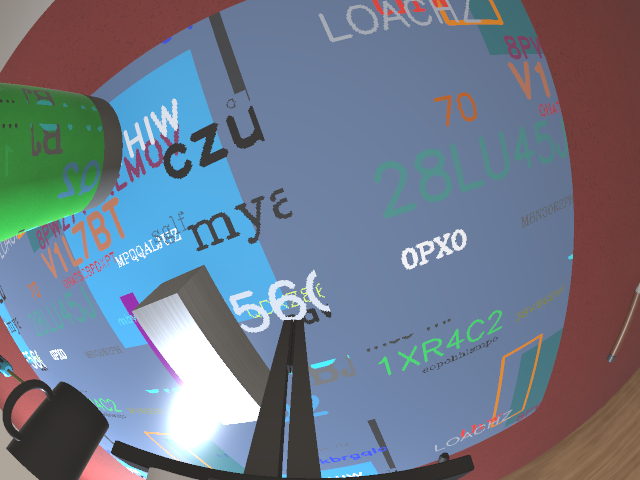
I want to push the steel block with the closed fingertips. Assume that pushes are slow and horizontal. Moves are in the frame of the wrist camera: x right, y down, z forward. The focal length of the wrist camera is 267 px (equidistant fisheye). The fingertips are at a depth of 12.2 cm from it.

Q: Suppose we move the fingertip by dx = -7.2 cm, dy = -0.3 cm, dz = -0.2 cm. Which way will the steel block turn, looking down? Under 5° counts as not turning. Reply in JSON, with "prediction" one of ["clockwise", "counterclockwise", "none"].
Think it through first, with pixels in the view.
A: The push goes from [294, 323] to [159, 309].
In the view, it goes mostly left.
The center of mass is at [211, 353]. Projected to the push's height, it's at [214, 348].
The push's line passes above the center of mass.
Pushing left, above the center of mass, turns it counterclockwise.
Answer: {"prediction": "counterclockwise"}
